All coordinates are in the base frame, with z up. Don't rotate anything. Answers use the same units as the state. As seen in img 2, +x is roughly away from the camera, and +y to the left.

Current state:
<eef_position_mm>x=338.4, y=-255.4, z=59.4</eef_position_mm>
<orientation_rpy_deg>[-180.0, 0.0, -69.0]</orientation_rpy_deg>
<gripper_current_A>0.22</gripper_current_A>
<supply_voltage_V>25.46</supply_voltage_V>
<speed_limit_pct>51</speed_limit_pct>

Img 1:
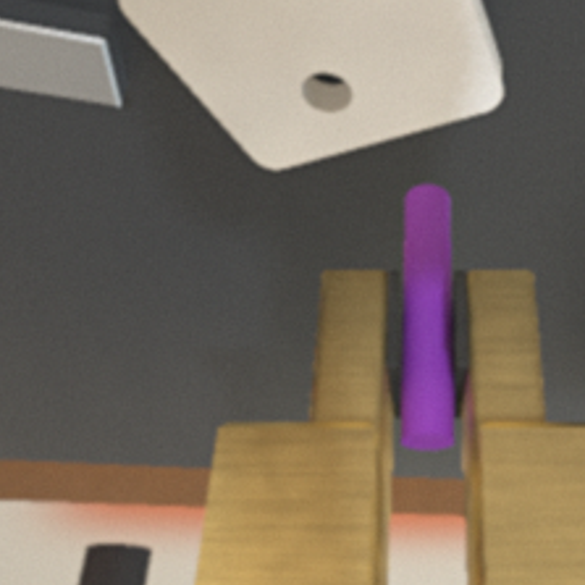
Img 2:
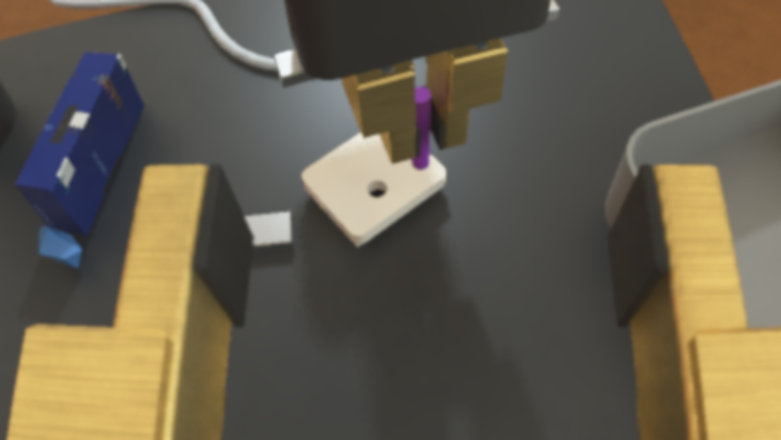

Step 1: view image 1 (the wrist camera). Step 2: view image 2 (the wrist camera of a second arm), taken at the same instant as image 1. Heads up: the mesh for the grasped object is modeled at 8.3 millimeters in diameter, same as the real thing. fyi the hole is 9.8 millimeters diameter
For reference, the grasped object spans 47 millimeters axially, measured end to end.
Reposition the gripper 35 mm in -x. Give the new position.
x=303.4, y=-255.4, z=59.4
